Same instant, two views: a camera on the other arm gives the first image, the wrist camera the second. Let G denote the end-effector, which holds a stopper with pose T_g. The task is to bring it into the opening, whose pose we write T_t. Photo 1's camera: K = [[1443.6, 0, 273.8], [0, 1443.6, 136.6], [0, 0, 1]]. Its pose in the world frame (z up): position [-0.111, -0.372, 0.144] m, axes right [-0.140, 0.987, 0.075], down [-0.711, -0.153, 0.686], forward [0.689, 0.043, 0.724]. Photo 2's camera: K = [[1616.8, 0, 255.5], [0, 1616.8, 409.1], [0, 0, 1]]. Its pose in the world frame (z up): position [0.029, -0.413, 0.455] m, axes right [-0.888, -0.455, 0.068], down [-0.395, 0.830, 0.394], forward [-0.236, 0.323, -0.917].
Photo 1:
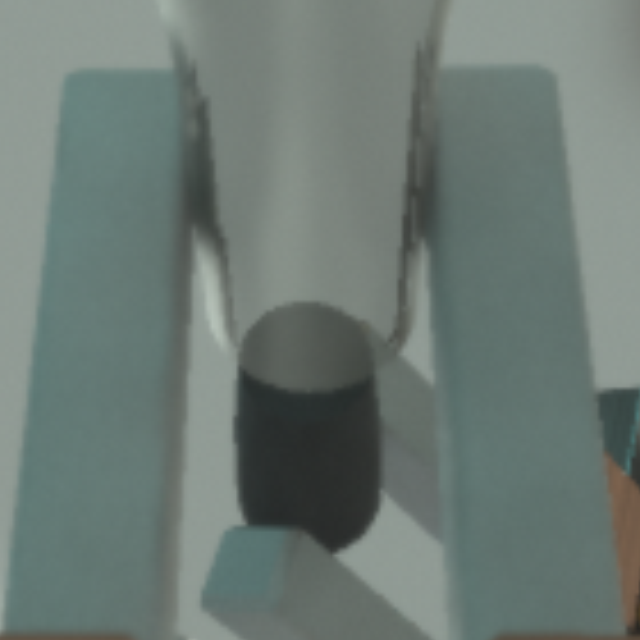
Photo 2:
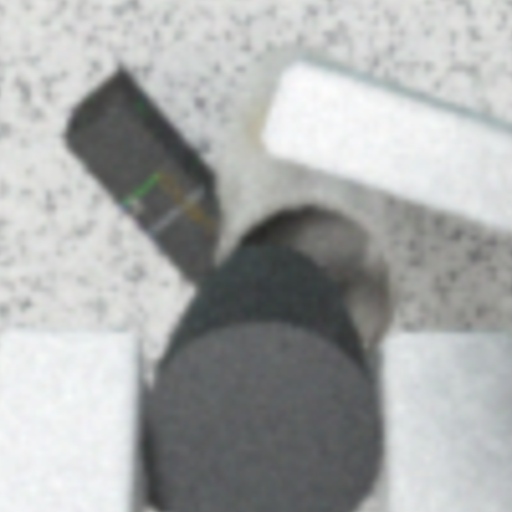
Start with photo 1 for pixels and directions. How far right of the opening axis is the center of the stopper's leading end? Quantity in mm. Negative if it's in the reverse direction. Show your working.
Tip at [305, 360], opening at [312, 296]
Gap along the axis ≈ 23.4 mm
Pushed straight in, it lands at [302, 257]
Its miss has a component of 8.4 px left
Scale that way ≈ 9.18 px/mm
Offset = 8.4 / 9.18 = 0.9 mm
Answer: -0.9
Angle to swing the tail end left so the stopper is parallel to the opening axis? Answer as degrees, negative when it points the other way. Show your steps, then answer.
Tip at [305, 360]
30 mm back along its center line: [308, 463]
If it were straight, that would be at [308, 463]
The difference has a component of 0.0 px left
At about 7.17 px/mm, that's 0.0 / 7.17 = 0.0 mm
Its tail end leans asin(0.0 / 30) = 0° that way
Answer: 0
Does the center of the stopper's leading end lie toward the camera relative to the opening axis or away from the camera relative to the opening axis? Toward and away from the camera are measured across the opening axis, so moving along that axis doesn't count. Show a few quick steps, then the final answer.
Photo 1: tip at [305, 360], opening at [312, 296]
Photo 2: tip at [267, 320], opening at [306, 287]
Let g be the gap along the axis, d the offset away from photo 1's camera, and s the offset to the right in photo 1
s ≈ -0.9 mm
In photo 1 it looks 7.8 mm out along the axis: 0.51 g - 0.86 d = 7.8
In photo 2 it looks -4.3 mm across the axis (right is positive): -0.93 d - 0.37 s = -4.3
Solving: g = 23.7 mm, d = 5.0 mm
Answer: away
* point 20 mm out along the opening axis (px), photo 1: [313, 383]
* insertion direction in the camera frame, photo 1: [-0.03, -0.60, -0.80]
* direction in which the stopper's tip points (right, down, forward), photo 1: [-0.03, -0.60, -0.80]
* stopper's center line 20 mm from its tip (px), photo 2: [264, 377]
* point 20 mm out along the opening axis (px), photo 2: [308, 334]
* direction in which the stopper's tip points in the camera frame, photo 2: [0.02, -0.32, 0.95]
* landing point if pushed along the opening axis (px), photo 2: [270, 267]
